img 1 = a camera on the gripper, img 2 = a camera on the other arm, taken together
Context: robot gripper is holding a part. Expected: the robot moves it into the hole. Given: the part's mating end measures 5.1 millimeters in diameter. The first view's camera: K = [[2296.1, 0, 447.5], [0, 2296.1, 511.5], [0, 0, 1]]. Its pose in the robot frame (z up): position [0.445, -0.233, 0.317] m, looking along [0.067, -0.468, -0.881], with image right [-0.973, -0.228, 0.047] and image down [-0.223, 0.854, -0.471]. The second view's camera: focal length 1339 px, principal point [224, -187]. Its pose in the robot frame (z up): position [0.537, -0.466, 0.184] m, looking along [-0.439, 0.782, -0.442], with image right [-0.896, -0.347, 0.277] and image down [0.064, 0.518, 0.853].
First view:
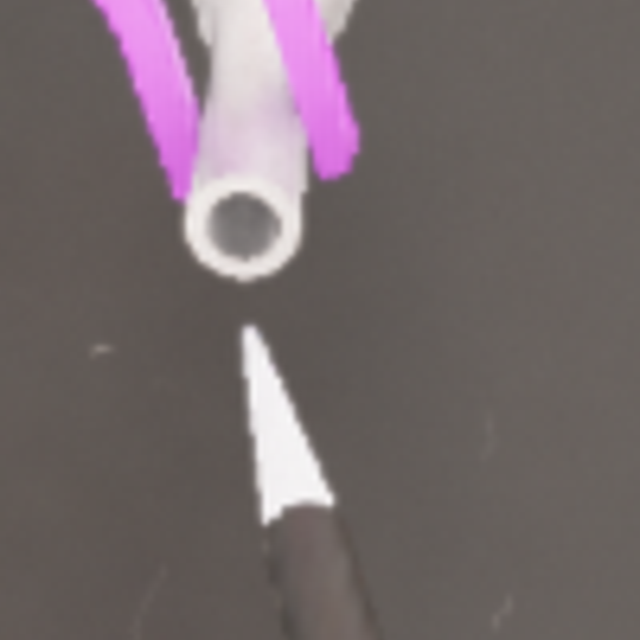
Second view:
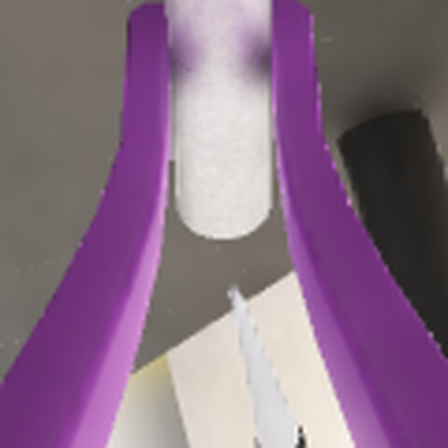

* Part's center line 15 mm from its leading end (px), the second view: [258, 368]
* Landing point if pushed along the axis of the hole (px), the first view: [259, 242]

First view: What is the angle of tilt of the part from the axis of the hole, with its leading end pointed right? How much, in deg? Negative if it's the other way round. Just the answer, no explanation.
-10

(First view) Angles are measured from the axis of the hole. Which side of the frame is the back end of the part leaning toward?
Right

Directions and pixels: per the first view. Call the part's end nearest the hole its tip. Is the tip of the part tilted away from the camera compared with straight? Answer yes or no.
yes

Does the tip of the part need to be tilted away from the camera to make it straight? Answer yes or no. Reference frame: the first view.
no
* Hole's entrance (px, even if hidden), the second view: [223, 201]
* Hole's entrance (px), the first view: [242, 226]
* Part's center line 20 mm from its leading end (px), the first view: [284, 462]
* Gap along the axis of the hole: 16 mm
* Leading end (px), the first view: [249, 333]

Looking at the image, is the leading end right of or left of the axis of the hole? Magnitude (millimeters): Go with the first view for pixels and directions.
1 mm right

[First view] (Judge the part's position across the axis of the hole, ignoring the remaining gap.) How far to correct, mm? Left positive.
1 mm
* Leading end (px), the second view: [233, 288]
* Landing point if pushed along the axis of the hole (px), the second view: [232, 187]
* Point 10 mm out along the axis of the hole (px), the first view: [236, 281]
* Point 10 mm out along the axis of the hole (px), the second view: [225, 266]

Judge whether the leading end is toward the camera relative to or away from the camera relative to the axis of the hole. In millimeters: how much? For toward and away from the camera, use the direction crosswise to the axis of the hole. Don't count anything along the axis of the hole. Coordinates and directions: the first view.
1 mm away

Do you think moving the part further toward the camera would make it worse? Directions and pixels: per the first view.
No

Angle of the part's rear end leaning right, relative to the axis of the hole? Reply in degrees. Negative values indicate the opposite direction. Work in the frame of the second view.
+10

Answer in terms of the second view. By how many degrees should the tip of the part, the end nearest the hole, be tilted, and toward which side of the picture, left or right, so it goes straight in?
10° to the right
